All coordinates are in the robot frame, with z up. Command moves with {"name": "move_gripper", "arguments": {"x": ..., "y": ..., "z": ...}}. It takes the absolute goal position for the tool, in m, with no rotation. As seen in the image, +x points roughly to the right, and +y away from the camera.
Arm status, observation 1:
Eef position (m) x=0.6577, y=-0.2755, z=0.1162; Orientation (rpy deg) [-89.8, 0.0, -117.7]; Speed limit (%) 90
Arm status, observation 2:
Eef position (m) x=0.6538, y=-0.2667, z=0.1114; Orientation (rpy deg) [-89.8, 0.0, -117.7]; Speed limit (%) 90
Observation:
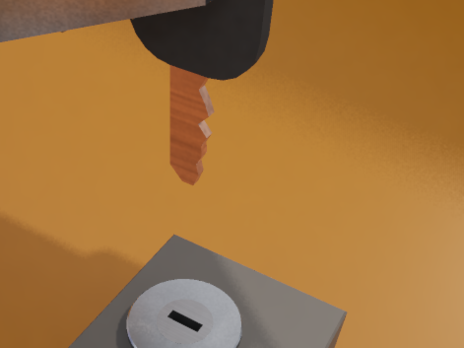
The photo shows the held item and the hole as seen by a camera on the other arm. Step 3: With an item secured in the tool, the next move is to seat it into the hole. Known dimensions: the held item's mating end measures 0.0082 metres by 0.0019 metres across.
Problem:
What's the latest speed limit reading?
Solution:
90%
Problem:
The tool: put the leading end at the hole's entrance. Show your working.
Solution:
Now at x=0.6538, y=-0.2667, z=0.1114
Move by x=0.0000, y=-0.0001, z=-0.0439
x: 0.6538 + 0.0000 = 0.6538
y: -0.2667 - 0.0001 = -0.2668
z: 0.1114 - 0.0439 = 0.0675
Answer: {"name": "move_gripper", "arguments": {"x": 0.6538, "y": -0.2668, "z": 0.0675}}
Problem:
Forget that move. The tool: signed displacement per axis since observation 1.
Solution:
x=-0.0039, y=0.0088, z=-0.0048
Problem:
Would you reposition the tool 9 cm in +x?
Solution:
{"name": "move_gripper", "arguments": {"x": 0.7438, "y": -0.2667, "z": 0.1114}}
